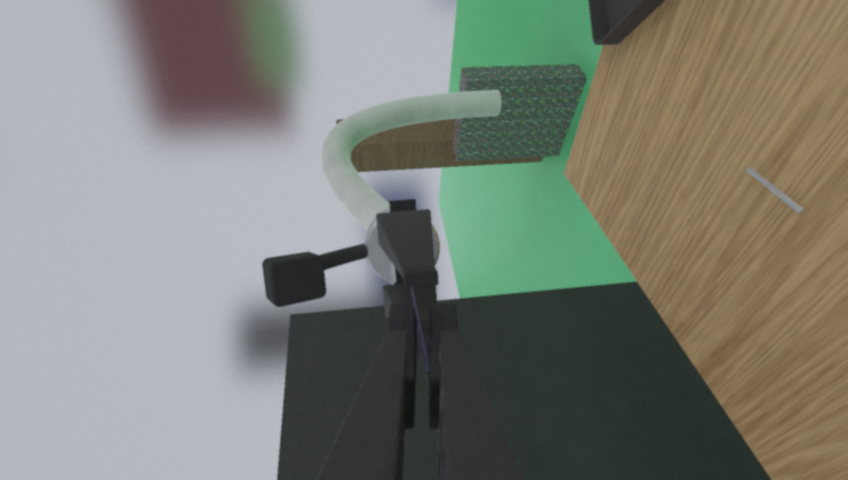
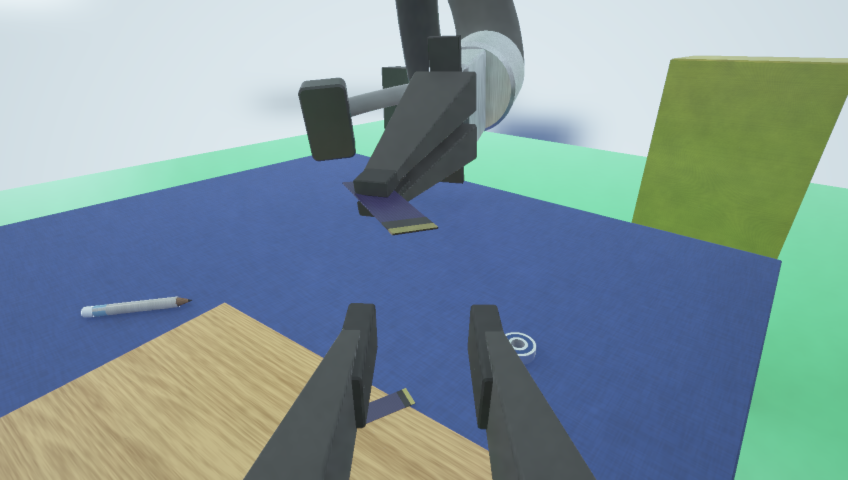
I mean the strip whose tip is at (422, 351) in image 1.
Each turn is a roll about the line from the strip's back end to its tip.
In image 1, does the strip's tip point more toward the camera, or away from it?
away

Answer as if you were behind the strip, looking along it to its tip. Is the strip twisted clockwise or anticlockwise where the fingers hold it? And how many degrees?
anticlockwise, 13°
